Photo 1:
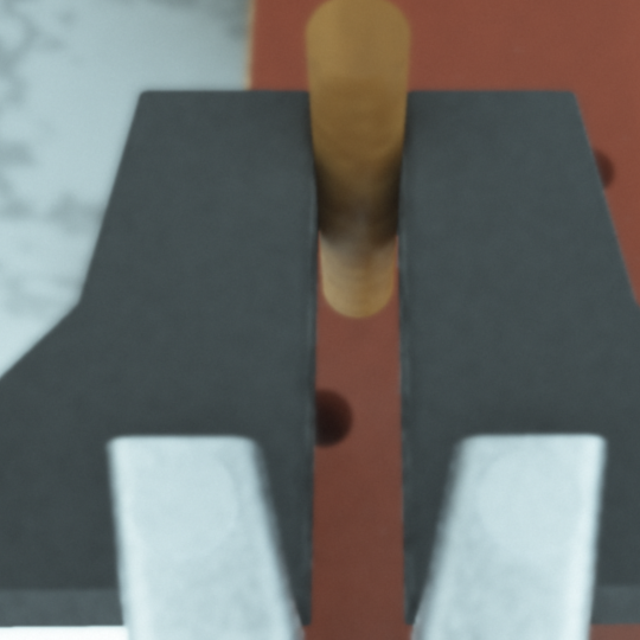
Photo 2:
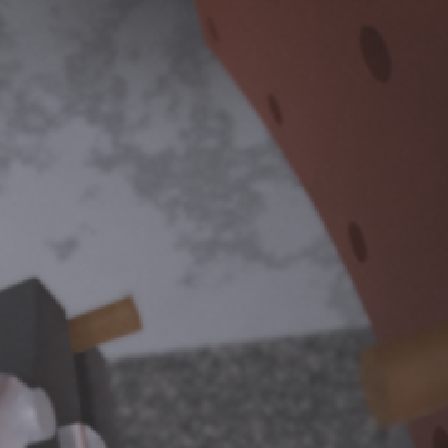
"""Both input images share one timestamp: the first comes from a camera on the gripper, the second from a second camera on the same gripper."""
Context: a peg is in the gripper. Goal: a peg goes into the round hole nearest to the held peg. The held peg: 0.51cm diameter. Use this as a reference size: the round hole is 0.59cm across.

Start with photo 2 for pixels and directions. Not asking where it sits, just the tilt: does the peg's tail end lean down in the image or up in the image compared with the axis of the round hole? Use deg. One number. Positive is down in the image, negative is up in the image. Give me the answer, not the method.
+4
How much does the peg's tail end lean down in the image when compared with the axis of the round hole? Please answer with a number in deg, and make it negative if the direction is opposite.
+4
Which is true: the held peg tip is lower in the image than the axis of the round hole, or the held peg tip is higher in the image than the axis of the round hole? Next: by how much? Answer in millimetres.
1 mm lower
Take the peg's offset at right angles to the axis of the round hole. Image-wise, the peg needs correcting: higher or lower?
Higher
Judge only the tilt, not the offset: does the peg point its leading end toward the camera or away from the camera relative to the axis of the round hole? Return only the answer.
toward
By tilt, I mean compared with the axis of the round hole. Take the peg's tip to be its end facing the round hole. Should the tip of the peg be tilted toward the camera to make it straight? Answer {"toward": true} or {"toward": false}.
{"toward": false}
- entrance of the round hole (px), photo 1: [323, 417]
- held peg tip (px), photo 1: [358, 284]
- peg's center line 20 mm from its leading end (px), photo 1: [358, 142]
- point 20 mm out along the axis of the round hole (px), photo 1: [343, 344]
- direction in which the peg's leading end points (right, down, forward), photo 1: [-0.02, 0.48, 0.88]
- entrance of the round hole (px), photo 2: [357, 242]
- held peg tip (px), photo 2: [136, 313]
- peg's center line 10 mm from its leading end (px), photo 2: [71, 336]
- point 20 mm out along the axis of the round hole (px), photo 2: [229, 280]
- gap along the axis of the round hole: 34 mm
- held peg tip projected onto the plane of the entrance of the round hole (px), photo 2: [359, 246]
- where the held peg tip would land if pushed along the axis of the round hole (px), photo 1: [320, 424]
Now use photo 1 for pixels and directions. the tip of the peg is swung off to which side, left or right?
right
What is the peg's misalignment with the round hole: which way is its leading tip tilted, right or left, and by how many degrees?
Right, 6 degrees
